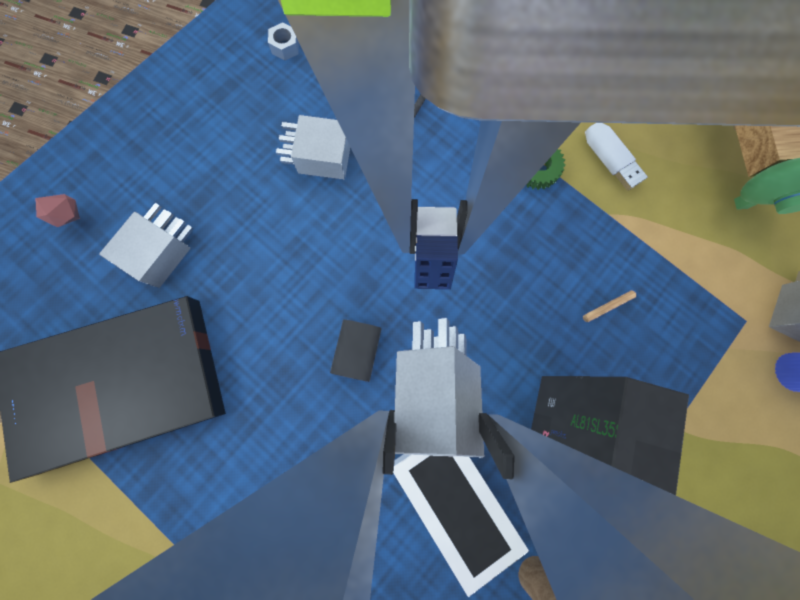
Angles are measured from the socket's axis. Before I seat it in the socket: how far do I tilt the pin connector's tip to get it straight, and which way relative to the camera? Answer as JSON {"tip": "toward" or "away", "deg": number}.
{"tip": "away", "deg": 4.2}
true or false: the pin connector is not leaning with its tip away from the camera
true
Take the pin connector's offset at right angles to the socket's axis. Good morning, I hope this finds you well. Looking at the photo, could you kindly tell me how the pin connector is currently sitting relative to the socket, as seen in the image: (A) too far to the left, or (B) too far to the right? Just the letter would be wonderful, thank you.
B
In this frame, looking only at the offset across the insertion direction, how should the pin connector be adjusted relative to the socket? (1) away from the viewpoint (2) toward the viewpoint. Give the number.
1
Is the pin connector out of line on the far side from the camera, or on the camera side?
On the camera side, 16.2 mm.
